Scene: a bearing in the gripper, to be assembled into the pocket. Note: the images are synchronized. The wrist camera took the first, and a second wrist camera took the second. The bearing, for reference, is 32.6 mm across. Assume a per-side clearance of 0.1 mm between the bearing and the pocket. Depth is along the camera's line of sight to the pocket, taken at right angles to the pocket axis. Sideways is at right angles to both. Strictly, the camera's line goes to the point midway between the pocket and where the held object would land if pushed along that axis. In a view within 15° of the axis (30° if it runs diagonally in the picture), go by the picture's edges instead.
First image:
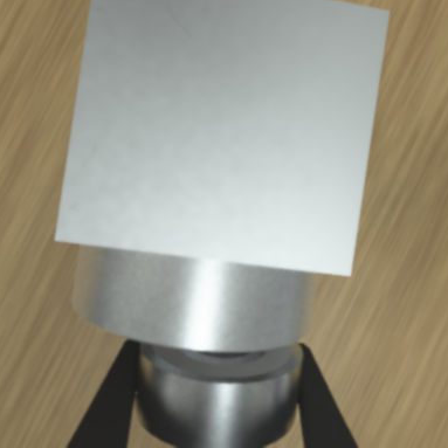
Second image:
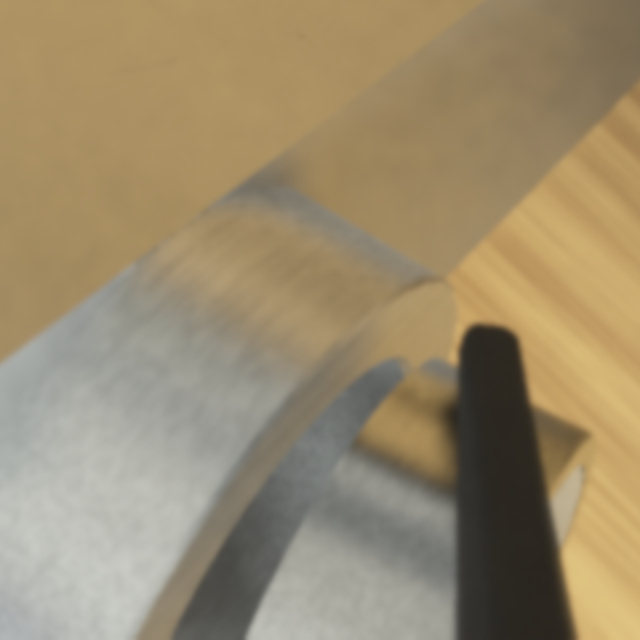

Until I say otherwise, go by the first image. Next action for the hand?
Swing the bearing's rear end 3° to the left and 4° nearer to the camera, pivoting on its leading end. Move the bearing 7 mm to the left and 3 mm further from the camera. Then push it straight in.

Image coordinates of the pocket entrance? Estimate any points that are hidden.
x=194, y=309

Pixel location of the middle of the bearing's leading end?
x=222, y=345

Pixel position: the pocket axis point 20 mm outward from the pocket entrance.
x=180, y=405

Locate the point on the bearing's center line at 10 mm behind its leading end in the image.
x=218, y=392

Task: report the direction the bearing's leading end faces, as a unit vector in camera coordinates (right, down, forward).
[0.10, -0.99, -0.07]

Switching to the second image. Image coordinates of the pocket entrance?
x=288, y=550

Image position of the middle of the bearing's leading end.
x=341, y=564

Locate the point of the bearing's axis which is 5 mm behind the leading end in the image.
x=401, y=596

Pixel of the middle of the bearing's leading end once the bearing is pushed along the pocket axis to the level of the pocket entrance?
x=279, y=523

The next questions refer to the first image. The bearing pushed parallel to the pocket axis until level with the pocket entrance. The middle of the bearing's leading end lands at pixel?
x=226, y=317

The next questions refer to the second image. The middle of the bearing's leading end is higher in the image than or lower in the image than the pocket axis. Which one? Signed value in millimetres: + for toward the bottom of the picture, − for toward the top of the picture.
-1
